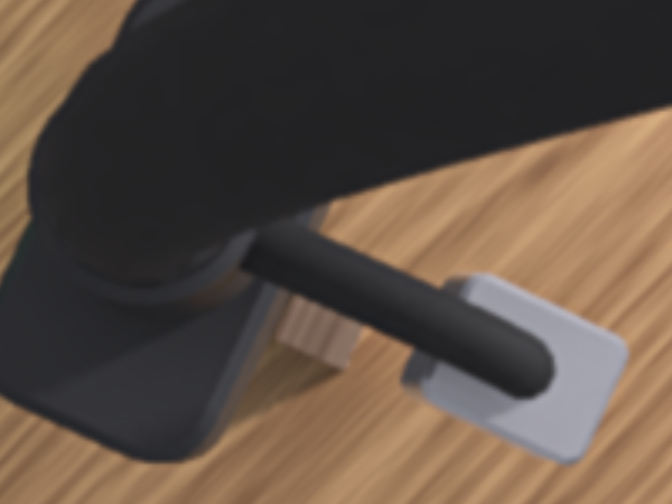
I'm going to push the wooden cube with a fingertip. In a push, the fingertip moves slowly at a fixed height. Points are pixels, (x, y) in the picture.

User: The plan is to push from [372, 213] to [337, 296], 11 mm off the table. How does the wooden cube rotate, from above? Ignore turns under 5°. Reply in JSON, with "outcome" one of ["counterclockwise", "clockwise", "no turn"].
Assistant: {"outcome": "no turn"}
